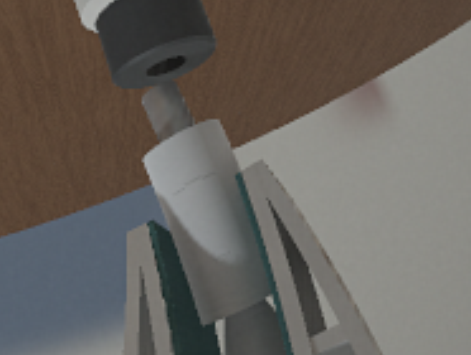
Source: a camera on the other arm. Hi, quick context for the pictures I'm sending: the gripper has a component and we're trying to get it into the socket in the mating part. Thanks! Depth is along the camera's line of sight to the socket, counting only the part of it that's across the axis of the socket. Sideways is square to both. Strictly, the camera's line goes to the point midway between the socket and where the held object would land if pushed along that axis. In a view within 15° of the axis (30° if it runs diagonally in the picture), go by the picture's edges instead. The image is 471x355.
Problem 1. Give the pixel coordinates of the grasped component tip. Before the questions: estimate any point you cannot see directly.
(158, 90)
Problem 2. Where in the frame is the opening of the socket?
(166, 66)
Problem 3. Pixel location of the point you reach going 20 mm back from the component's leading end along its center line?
(225, 252)
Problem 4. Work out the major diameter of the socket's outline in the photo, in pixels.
44
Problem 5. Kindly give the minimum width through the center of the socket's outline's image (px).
13
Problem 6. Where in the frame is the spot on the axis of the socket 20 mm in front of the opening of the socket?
(211, 235)
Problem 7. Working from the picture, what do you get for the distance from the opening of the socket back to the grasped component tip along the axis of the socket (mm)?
2.6
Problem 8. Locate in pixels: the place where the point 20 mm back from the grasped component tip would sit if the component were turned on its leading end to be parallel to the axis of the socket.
(200, 263)
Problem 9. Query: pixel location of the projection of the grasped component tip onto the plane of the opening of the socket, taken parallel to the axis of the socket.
(151, 70)
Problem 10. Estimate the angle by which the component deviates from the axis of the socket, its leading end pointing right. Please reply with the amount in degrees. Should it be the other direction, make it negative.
-8
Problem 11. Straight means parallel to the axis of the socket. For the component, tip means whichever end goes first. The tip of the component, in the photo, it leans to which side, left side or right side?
left
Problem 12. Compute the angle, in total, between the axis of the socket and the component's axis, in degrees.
9
